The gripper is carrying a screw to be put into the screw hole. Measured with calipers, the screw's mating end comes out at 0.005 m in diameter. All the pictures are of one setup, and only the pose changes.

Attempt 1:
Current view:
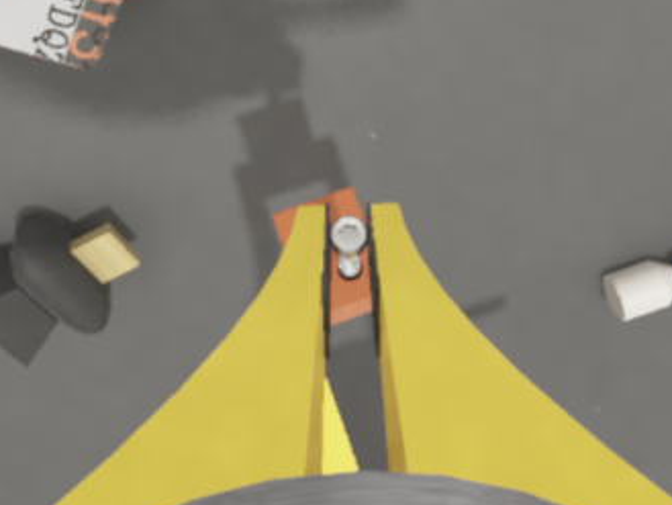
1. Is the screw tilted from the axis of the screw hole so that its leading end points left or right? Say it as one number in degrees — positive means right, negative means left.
0.0

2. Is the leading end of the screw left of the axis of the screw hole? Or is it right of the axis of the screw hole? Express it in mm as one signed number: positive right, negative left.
0.0

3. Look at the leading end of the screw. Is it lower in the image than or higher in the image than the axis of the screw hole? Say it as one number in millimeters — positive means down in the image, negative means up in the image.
0.0

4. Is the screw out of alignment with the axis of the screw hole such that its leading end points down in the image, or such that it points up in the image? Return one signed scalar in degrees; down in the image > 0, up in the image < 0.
0.0

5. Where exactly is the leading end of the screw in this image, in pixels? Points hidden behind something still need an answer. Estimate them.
[349, 265]

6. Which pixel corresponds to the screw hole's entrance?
[349, 268]

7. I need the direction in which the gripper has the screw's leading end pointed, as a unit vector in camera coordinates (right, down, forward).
[0.02, 0.33, 0.94]

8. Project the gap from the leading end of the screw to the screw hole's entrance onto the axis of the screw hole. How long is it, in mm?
Hard to tell from nearly end-on: probably 0 to 20 mm. A look from the side would help.

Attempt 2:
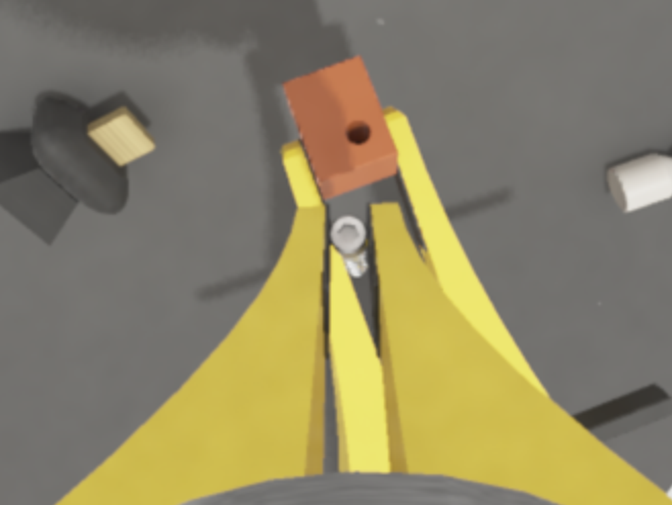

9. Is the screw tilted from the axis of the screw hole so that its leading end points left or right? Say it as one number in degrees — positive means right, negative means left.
2.0

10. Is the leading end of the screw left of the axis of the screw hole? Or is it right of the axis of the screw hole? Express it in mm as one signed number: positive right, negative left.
-0.7

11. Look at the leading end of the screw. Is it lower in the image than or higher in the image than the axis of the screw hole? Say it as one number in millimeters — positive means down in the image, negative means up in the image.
33.2

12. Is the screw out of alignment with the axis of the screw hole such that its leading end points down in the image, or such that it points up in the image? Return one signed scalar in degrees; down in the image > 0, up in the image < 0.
4.8

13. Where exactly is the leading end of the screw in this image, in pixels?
[356, 266]

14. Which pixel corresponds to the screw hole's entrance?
[358, 132]

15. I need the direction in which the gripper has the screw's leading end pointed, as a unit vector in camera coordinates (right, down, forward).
[0.07, 0.34, 0.94]

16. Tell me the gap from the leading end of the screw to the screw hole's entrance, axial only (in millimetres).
1.8

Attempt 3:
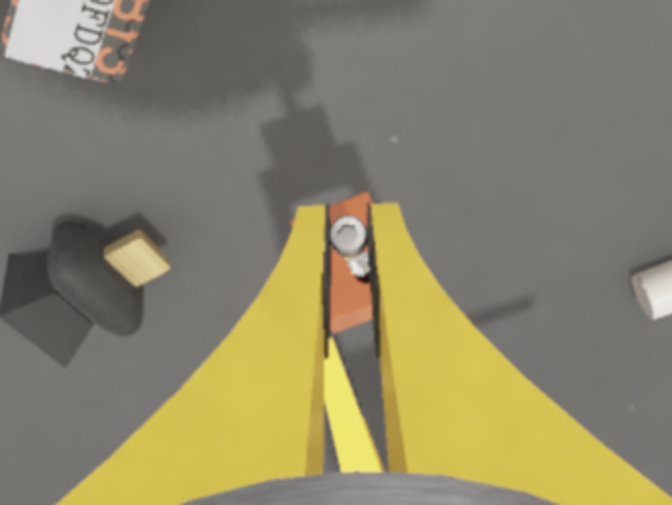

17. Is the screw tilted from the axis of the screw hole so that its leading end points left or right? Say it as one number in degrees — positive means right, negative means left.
1.4

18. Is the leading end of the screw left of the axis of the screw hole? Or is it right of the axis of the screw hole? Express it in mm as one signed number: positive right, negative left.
-1.0

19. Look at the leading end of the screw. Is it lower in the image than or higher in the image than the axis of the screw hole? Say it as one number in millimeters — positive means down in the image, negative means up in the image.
0.5

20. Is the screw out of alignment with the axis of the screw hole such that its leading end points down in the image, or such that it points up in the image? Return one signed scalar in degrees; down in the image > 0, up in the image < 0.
0.0

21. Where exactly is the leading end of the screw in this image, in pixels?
[360, 265]

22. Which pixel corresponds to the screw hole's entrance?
[366, 270]

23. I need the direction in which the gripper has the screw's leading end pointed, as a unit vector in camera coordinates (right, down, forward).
[0.10, 0.33, 0.94]

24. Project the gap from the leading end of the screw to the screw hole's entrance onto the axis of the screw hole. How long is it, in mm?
Hard to tell from nearly end-on: probably 5 to 27 mm. A look from the side would help.

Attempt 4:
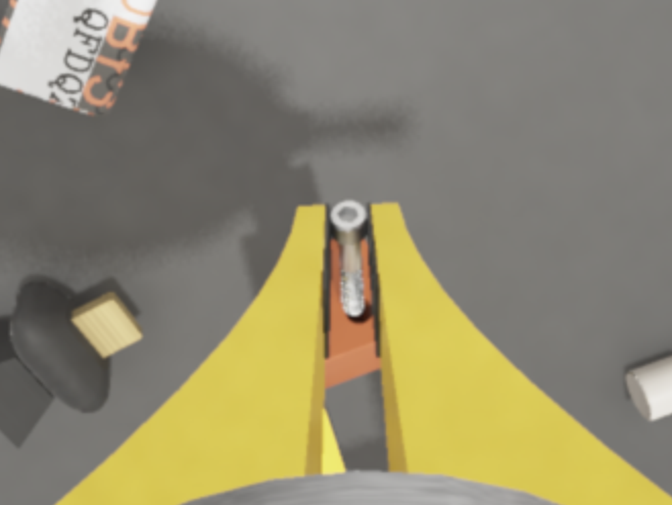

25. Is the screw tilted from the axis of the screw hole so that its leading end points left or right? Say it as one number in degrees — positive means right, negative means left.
0.5

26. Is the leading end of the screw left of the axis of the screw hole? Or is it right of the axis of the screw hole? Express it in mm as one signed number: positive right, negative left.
-1.2

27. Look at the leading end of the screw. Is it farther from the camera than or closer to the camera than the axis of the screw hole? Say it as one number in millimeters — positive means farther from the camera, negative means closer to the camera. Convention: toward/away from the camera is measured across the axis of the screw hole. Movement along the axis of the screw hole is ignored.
0.1

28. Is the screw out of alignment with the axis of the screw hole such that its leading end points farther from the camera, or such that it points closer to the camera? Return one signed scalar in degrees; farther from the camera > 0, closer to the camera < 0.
-13.5

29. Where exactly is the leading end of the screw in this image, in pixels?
[353, 305]

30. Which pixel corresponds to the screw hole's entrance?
[359, 310]

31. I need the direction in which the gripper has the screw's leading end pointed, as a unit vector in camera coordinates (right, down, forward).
[0.04, 0.69, 0.72]

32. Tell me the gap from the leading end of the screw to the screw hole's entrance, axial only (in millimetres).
3.1

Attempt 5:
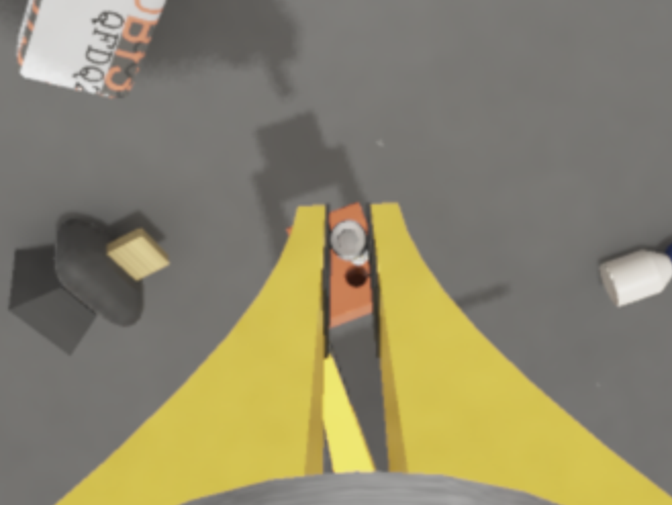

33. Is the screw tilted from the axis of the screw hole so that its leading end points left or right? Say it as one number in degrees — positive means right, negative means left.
2.3

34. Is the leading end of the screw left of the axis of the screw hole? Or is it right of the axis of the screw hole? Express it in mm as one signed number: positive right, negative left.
1.2

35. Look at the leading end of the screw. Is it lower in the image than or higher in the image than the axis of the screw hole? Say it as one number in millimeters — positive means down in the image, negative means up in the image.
-1.3

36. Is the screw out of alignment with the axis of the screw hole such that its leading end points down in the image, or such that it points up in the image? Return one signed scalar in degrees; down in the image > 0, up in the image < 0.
-3.8

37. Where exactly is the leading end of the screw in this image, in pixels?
[358, 254]

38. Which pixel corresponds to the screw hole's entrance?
[356, 275]

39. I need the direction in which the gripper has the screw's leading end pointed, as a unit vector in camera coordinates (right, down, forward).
[0.08, 0.23, 0.97]

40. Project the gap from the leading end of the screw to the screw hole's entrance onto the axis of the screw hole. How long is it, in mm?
Hard to tell from nearly end-on: probably 24 to 48 mm. A look from the side would help.
